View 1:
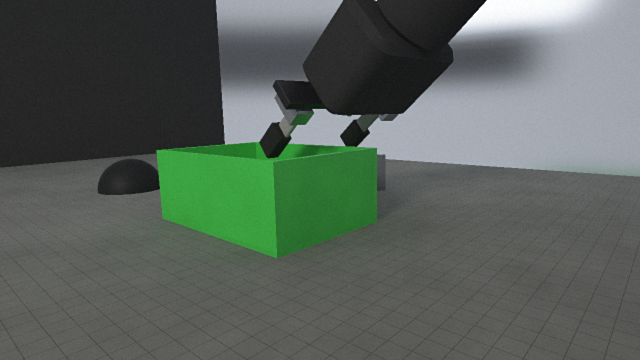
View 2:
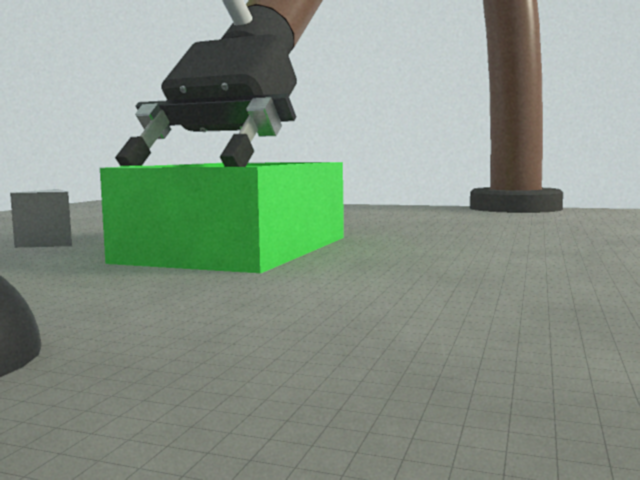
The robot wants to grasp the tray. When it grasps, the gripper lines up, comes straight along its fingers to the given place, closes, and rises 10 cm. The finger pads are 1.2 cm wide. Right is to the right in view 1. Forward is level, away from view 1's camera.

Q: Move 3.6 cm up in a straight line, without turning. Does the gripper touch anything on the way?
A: No
